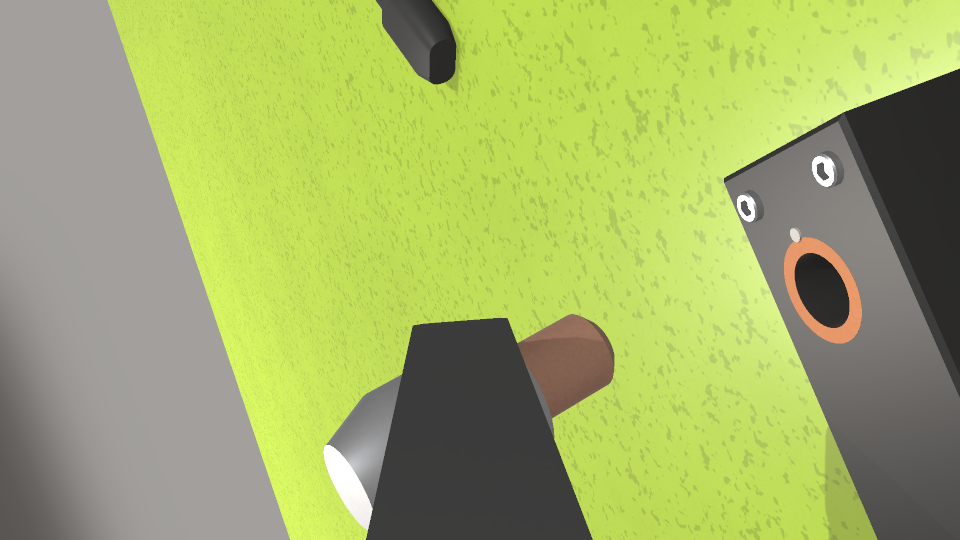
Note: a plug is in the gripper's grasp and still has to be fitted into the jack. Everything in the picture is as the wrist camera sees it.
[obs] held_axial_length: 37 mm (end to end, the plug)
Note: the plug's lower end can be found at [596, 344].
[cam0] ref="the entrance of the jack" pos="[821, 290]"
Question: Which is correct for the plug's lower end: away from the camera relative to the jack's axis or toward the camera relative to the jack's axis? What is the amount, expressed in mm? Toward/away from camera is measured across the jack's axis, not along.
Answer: away, 4.3 mm
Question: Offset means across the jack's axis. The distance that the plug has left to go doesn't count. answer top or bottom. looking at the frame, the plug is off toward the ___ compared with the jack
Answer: top
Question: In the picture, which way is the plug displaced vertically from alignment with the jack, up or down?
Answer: Up
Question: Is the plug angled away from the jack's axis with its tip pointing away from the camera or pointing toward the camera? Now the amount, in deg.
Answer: away, 5.6°
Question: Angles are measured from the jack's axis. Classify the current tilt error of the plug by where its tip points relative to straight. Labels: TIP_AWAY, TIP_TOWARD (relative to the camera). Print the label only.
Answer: TIP_AWAY
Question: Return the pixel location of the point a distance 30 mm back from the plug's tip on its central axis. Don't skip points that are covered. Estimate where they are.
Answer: [402, 457]
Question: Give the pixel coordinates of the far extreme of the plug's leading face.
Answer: [584, 350]
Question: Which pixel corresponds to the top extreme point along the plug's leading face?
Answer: [582, 320]
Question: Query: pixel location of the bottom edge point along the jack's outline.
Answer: [838, 327]
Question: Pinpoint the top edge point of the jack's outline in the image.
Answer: [804, 254]
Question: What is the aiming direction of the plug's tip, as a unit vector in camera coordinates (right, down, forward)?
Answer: [0.80, -0.41, 0.43]
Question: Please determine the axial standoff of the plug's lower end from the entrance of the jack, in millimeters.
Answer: 31.4 mm
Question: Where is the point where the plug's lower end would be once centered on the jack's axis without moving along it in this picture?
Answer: [624, 376]
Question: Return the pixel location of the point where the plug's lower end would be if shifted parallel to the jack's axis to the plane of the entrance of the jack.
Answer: [788, 263]
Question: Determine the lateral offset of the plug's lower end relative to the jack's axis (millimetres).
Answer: 6.7 mm
